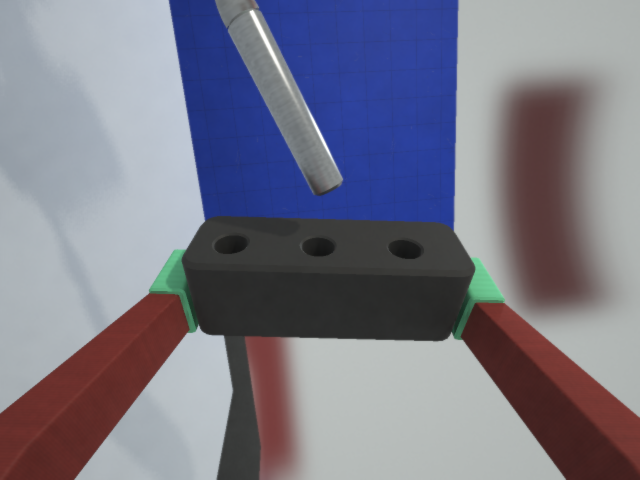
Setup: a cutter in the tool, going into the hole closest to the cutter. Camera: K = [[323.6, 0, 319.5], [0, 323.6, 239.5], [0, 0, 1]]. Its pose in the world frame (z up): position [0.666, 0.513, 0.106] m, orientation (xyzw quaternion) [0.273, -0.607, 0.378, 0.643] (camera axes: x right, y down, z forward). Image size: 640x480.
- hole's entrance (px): [318, 245]
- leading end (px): [329, 189]
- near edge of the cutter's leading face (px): [328, 192]
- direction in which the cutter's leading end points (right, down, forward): [0.46, 0.85, 0.27]
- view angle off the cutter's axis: 81°
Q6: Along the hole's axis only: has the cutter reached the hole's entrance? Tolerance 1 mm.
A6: no
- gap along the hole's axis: 13 mm
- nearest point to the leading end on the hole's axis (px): [319, 199]
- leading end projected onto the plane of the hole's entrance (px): [327, 233]
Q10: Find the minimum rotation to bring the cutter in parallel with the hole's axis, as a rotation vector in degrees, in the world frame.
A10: [-1, -26, 20]
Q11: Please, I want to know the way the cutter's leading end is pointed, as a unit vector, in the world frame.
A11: [-0.86, 0.33, 0.39]
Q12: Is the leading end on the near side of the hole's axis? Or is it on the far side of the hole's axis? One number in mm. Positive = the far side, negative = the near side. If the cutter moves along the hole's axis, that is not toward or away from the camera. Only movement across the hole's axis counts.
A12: 5
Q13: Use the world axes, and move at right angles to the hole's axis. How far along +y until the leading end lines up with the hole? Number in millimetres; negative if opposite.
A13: 5
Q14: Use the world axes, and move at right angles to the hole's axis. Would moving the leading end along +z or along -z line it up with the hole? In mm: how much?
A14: -z, 3 mm
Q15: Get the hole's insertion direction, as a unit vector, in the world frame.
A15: [-1.00, 0.00, -0.05]
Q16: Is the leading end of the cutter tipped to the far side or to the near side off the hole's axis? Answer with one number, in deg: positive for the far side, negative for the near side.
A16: -16
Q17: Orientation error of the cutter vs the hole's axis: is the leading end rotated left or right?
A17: right
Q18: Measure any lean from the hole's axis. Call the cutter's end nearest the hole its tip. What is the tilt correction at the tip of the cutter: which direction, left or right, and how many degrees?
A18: Left, 29°
